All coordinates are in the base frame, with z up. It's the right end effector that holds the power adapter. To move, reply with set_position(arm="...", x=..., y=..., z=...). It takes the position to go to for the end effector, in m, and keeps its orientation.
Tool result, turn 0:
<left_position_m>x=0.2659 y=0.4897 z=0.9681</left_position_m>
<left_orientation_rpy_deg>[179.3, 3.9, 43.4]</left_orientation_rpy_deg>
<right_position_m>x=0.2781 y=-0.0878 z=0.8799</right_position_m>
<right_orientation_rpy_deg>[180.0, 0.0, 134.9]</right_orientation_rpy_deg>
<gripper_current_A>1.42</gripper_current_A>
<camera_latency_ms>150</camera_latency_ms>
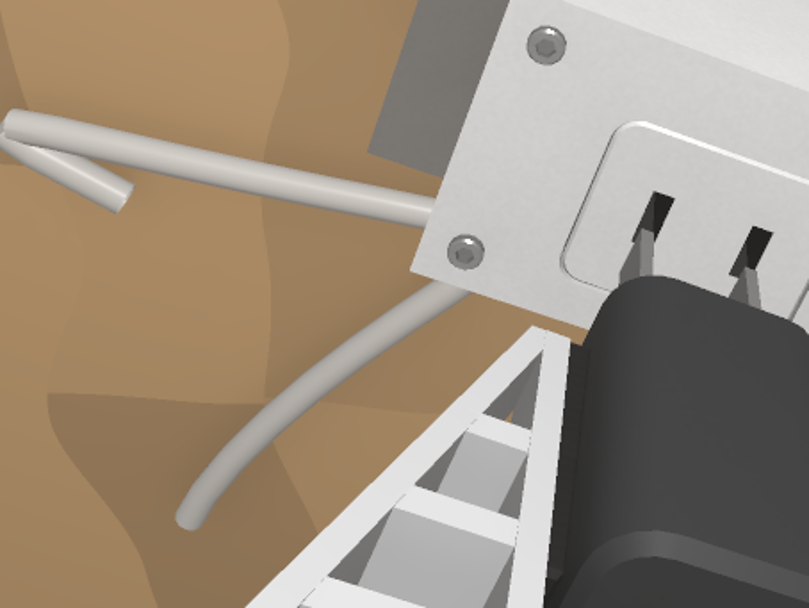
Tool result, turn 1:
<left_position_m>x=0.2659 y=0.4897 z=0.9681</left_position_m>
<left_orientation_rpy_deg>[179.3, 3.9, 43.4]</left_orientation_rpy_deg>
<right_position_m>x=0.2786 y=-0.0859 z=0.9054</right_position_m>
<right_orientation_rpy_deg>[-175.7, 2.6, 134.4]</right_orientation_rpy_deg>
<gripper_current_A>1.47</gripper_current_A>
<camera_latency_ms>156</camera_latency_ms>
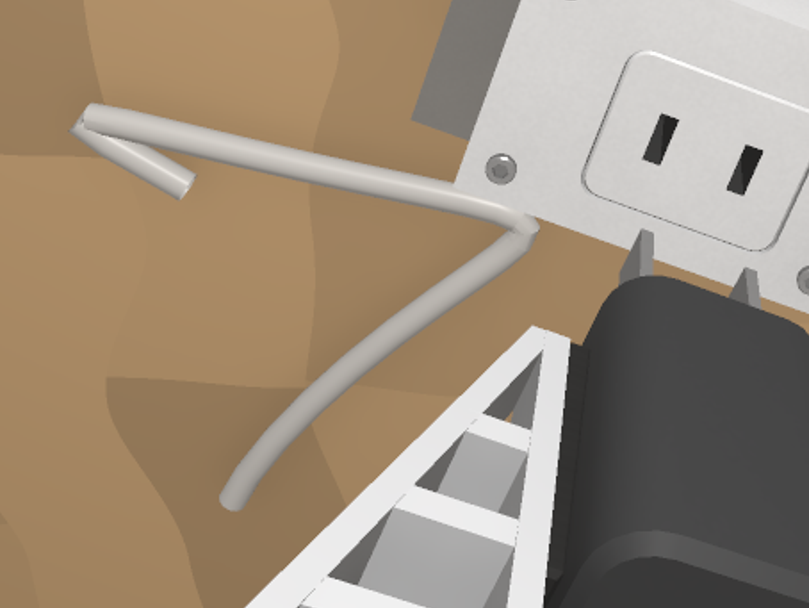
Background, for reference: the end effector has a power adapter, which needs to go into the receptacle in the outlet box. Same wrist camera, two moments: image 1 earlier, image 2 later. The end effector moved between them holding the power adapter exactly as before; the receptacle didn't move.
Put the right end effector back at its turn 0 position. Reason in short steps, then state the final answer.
Now at x=0.2786 y=-0.0859 z=0.9054
Move by x=-0.0005 y=-0.0019 z=-0.0255
x: 0.2786 - 0.0005 = 0.2781
y: -0.0859 - 0.0019 = -0.0878
z: 0.9054 - 0.0255 = 0.8799
Answer: set_position(arm="right", x=0.2781, y=-0.0878, z=0.8799)

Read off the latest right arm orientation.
[-175.7, 2.6, 134.4]
